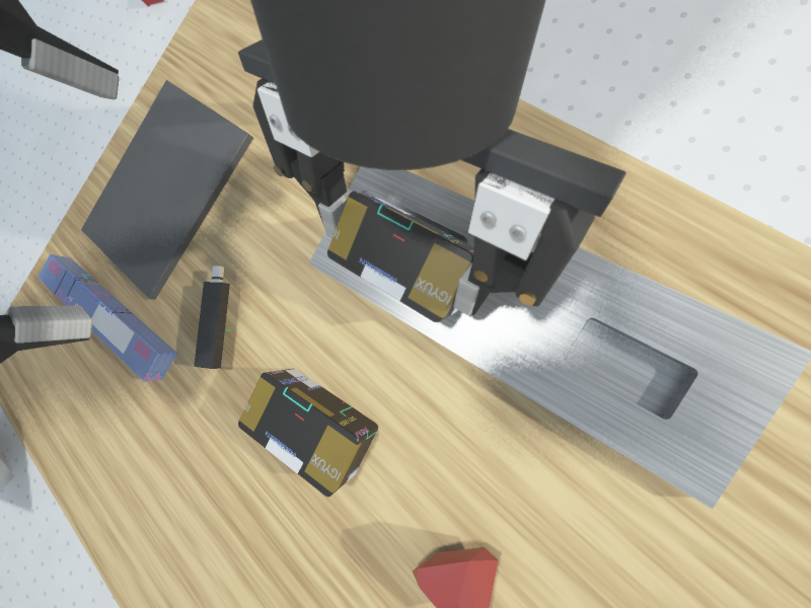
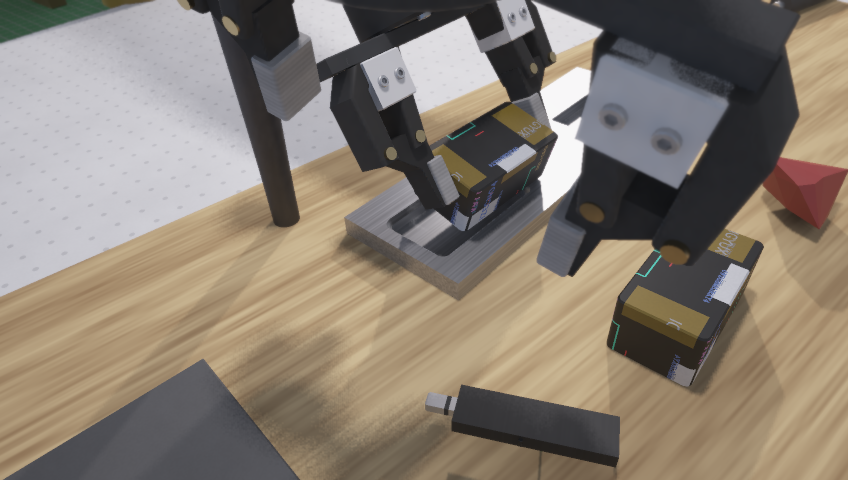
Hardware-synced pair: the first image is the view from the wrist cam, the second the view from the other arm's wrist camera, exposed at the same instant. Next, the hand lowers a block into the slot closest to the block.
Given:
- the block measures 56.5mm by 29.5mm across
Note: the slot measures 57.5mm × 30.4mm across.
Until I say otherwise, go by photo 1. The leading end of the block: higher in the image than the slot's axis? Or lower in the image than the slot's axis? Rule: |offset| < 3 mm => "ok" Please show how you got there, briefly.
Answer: Leading end at [415, 255], slot at [396, 244]
Gap along the axis ≈ 5.1 mm
Pushed straight in, it lands at [418, 257]
Its miss has a component of 15.0 px down in the image
Scale that way ≈ 2.11 px/mm
Offset = 15.0 / 2.11 = 7.1 mm
Final answer: lower

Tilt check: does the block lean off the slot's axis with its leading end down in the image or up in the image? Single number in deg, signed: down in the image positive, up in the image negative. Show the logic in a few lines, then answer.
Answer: Leading end at [415, 255]
20 mm back along its center line: [396, 255]
If it were straight, that would be at [402, 243]
The difference has a component of 11.2 px down in the image
At about 2.5 px/mm, that's 11.2 / 2.5 = 4.5 mm
Its rear end leans asin(4.5 / 20) = 13° that way, so its leading end points up in the image
Final answer: -13

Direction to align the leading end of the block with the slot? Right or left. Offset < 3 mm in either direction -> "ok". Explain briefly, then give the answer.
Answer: Leading end at [415, 255], slot at [396, 244]
Gap along the axis ≈ 5.1 mm
Pushed straight in, it lands at [418, 257]
Its miss has a component of 22.1 px right
Scale that way ≈ 2.07 px/mm
Offset = 22.1 / 2.07 = 10.7 mm
Final answer: left

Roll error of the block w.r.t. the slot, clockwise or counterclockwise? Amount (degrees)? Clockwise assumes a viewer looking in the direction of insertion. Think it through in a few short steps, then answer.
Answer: Across its leading end, its midline runs from [402, 282] to [429, 225]
Matched to the slot, that would run from [403, 283] to [429, 225]
So it's rolled about 1° clockwise
Final answer: clockwise, 1 deg

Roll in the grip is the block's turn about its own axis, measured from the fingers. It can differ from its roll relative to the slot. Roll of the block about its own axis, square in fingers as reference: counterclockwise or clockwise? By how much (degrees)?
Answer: clockwise, 1 deg
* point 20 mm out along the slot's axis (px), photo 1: [381, 231]
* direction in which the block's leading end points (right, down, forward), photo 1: [0.40, -0.13, 0.91]
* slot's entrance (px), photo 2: [460, 205]
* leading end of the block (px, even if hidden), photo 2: [480, 183]
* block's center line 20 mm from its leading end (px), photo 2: [491, 148]
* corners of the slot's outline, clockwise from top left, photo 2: [388, 224], [474, 164], [528, 188], [444, 255]
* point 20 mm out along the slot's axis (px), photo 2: [460, 166]
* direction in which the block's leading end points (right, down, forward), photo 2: [-0.16, 0.64, 0.75]
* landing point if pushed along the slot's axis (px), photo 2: [480, 192]
